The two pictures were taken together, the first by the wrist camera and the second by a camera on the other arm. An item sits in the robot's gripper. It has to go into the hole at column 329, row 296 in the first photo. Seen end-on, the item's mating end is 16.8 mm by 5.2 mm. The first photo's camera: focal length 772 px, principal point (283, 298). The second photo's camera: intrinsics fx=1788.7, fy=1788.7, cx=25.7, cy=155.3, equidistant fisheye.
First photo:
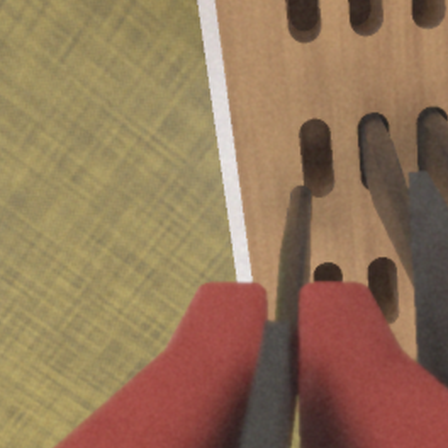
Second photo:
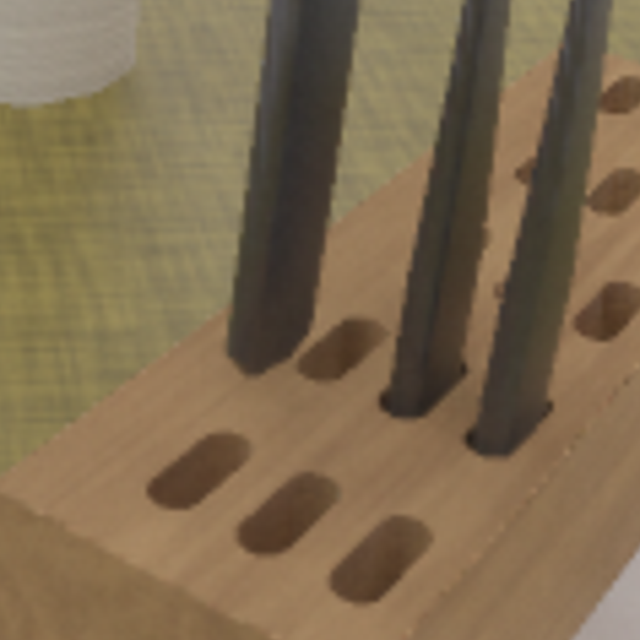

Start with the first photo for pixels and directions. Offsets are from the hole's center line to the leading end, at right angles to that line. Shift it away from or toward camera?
Away
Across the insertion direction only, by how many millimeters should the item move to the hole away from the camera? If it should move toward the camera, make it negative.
+22.9 mm
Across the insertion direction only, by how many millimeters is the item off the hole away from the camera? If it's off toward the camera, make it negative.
-22.9 mm
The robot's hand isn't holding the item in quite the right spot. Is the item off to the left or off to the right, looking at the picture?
It's off to the left.
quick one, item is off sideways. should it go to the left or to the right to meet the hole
to the right
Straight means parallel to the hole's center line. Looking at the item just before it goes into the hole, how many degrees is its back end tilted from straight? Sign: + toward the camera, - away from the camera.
+4.5°
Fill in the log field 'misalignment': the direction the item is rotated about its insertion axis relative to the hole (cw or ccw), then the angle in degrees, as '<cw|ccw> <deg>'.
cw 6.2
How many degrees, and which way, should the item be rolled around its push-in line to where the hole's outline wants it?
6.2° counterclockwise.
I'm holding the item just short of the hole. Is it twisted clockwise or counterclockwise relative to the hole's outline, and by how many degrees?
Clockwise, 6.2 degrees.
